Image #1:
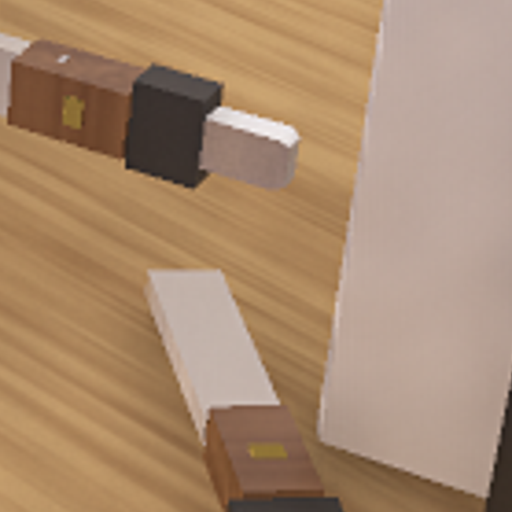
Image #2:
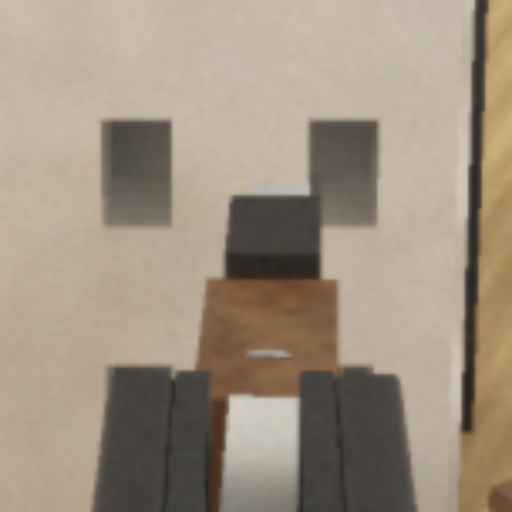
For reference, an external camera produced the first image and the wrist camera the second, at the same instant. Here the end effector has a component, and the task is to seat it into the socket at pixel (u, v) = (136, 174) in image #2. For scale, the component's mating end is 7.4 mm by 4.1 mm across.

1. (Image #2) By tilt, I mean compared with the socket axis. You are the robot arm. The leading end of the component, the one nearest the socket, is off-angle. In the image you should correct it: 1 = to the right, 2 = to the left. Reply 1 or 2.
2
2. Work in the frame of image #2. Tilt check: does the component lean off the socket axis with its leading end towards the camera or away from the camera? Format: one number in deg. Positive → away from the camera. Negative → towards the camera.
0.0
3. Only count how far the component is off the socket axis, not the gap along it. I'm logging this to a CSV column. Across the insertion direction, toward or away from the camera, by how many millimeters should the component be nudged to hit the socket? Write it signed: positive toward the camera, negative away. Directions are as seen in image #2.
-1.1
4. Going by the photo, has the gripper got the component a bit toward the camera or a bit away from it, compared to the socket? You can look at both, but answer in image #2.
A bit toward the camera, 1.1 mm.
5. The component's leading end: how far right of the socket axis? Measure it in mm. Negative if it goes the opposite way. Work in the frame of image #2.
10.3
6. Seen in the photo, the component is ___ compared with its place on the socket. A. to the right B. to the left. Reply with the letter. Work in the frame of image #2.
A
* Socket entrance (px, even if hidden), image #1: (409, 156)
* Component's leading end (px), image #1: (292, 162)
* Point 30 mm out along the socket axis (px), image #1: (186, 95)
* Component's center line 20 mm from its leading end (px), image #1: (146, 118)
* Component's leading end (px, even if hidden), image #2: (279, 225)
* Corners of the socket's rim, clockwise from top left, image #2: (100, 119), (171, 119), (172, 227), (102, 227)
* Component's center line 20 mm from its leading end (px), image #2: (272, 345)
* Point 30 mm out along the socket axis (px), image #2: (116, 344)
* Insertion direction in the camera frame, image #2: [0.00, -0.37, 0.93]
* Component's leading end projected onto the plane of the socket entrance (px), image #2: (278, 166)
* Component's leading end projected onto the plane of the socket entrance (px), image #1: (382, 187)
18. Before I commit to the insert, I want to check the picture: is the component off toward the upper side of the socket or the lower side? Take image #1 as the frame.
It's off toward the lower side in the picture.
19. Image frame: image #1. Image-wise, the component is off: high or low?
Low
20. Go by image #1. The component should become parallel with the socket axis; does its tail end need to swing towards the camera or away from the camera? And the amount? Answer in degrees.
1.5 degrees towards
